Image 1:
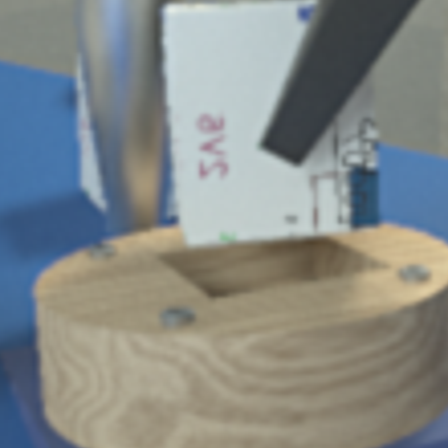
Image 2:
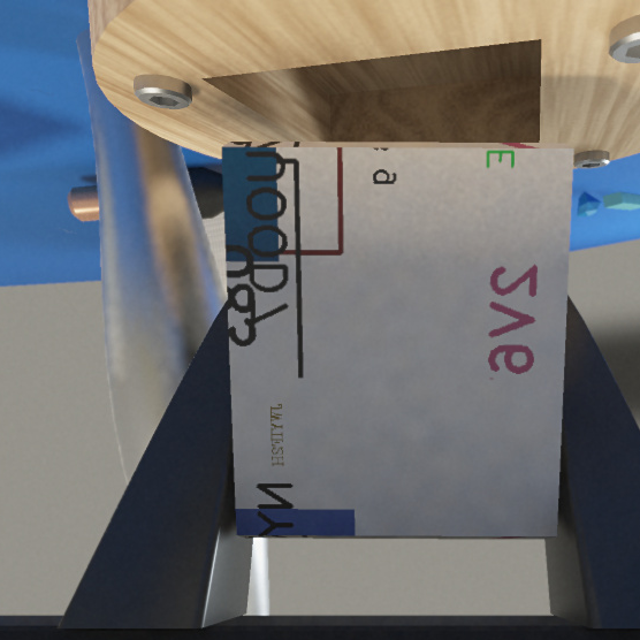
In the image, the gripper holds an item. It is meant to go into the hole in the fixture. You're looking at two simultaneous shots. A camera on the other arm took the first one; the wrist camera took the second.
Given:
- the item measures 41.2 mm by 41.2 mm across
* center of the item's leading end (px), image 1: (270, 219)
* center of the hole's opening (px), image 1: (267, 260)
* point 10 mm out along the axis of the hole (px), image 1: (265, 217)
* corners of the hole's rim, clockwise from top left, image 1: (152, 254), (312, 228), (392, 266), (211, 299)
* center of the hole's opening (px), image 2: (402, 117)
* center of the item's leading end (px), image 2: (400, 177)
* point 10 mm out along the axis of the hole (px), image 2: (402, 183)
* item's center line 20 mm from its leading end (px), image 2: (400, 304)
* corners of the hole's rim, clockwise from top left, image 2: (201, 78), (541, 39), (539, 144), (331, 158)
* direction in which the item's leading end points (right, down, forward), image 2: [0.00, -0.99, -0.12]
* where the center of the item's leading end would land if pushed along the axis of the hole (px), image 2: (400, 114)
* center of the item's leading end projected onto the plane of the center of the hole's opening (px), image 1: (273, 259)

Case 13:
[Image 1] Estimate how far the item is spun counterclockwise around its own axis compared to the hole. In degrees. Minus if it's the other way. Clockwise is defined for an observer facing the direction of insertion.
-14

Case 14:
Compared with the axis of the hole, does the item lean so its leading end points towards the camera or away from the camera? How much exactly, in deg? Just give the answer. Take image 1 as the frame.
0°

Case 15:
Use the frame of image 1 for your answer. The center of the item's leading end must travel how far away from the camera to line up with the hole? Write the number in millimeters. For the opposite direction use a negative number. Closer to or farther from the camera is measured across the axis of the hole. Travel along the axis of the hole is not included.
-1
